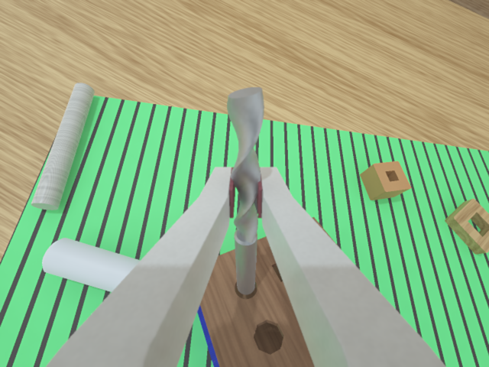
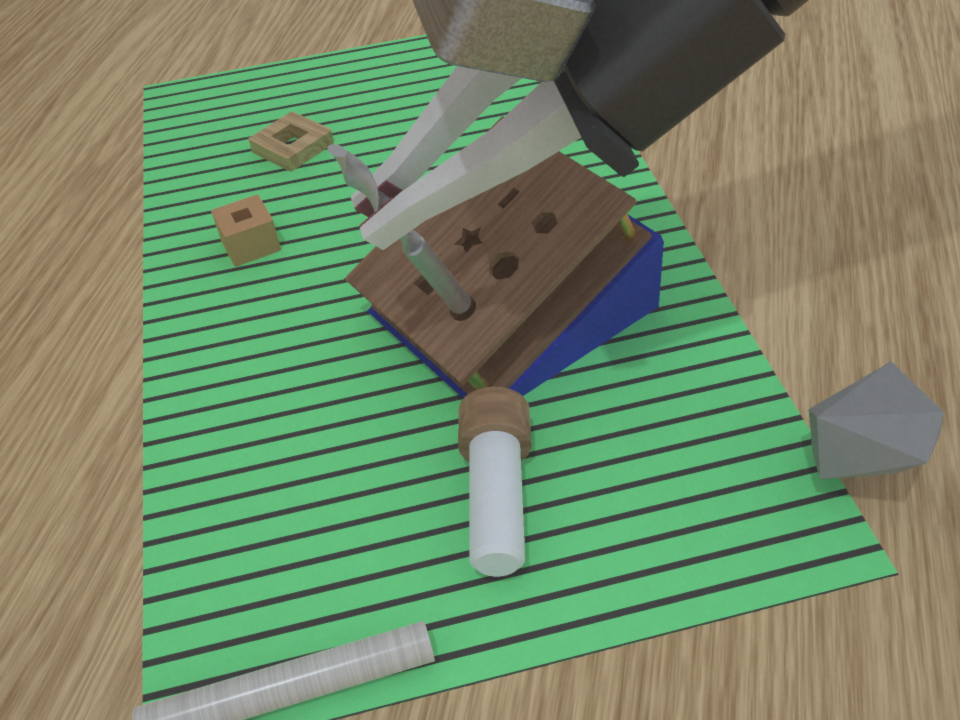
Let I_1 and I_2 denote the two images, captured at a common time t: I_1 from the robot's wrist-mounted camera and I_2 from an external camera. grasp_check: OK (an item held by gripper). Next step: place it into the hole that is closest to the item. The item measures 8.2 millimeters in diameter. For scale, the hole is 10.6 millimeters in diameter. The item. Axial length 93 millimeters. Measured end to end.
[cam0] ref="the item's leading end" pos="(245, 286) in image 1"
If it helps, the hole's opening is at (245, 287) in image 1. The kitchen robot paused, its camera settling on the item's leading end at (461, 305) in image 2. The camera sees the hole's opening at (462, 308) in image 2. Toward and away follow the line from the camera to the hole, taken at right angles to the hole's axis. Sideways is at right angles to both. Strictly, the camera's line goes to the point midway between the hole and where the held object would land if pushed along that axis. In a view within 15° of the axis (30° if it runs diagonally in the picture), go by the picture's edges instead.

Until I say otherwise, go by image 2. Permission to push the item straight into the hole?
Yes. It's lined up and straight, so push it straight in.
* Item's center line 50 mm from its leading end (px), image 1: (245, 219)
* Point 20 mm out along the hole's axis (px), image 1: (246, 266)
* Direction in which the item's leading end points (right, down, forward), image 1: [0.00, 0.73, 0.68]
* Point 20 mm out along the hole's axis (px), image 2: (440, 280)
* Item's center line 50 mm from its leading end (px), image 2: (401, 231)
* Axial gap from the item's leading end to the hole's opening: 2 mm
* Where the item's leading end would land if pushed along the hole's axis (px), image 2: (463, 307)
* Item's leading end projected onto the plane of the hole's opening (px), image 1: (245, 288)

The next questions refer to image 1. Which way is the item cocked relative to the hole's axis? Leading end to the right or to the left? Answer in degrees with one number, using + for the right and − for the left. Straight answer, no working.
0

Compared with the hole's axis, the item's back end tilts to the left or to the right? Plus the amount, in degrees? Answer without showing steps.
0°
